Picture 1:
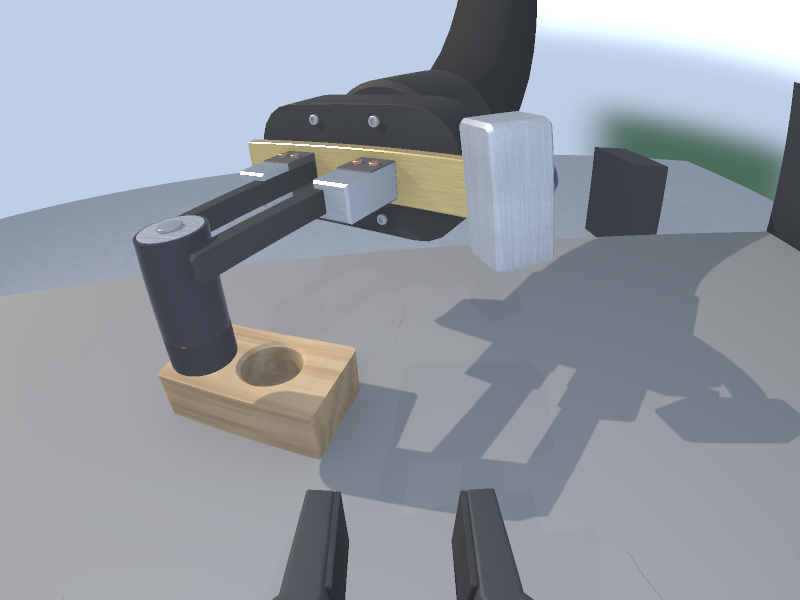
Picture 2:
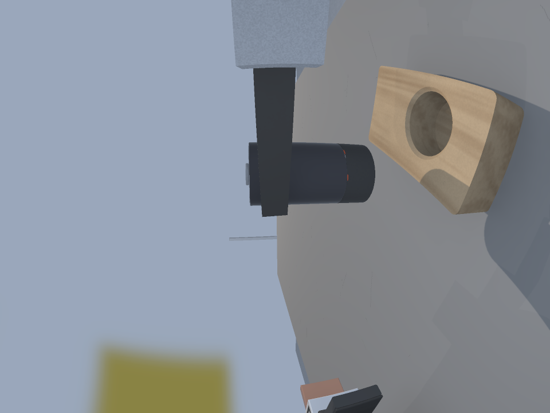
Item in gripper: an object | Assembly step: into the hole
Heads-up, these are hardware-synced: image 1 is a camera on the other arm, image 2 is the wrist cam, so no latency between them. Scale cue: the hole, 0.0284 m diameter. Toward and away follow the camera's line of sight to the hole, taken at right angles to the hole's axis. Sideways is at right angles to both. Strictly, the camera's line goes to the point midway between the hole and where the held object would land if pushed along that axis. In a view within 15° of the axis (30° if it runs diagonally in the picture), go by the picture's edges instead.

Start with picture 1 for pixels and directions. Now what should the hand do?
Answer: Move the object 25 mm right and 16 mm away from the camera. Then guide it straight in.
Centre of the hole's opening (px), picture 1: (271, 362)
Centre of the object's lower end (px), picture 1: (204, 355)
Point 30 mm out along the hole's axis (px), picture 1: (257, 303)
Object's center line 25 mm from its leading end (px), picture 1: (187, 296)
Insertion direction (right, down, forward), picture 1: [0.03, 0.86, 0.51]
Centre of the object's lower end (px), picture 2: (361, 173)
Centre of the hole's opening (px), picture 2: (426, 122)
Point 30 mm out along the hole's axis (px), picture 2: (367, 113)
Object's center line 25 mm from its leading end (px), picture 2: (308, 173)
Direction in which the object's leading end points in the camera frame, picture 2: [0.99, -0.03, 0.11]
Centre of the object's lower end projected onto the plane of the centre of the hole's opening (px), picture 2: (401, 174)
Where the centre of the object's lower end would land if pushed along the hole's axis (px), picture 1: (220, 401)

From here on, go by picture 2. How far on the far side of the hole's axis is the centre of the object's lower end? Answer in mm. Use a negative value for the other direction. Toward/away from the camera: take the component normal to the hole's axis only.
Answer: 17

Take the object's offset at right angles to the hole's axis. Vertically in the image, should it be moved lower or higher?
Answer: Higher

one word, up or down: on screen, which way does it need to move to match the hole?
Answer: up
